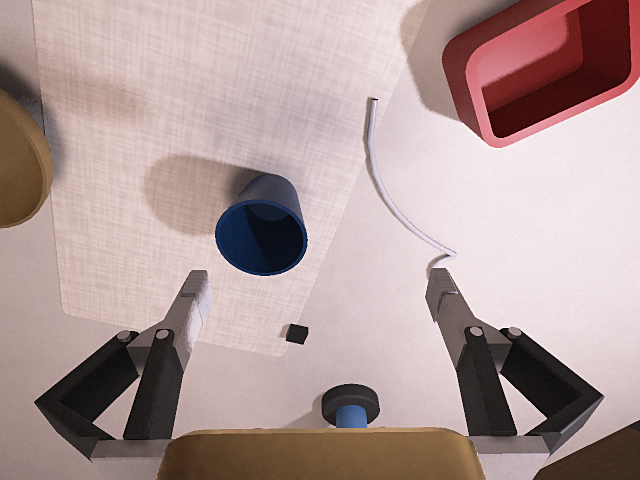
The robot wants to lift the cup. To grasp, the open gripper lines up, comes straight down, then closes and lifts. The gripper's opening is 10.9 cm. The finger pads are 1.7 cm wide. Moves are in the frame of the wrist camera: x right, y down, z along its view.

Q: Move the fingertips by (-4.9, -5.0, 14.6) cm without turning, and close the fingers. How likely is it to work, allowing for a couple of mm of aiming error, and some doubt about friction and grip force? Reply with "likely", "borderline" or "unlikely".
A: likely
